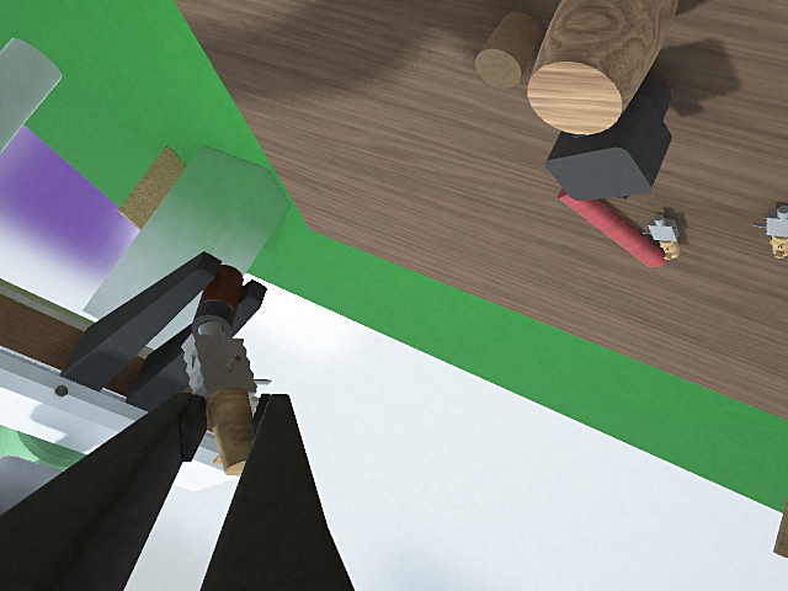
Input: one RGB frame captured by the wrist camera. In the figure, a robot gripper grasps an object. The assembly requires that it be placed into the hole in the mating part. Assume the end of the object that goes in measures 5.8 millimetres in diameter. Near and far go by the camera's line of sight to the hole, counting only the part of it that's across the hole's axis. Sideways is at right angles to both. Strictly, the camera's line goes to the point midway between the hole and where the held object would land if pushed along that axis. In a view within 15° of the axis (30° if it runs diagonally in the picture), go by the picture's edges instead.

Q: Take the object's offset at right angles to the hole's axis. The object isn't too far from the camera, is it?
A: No, it isn't.

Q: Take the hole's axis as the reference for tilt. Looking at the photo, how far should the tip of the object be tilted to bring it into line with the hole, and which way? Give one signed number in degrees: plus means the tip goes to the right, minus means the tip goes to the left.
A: 23°

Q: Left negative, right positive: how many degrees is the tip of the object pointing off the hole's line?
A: -23°

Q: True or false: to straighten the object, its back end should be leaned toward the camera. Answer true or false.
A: true

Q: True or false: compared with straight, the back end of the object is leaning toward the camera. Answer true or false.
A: false
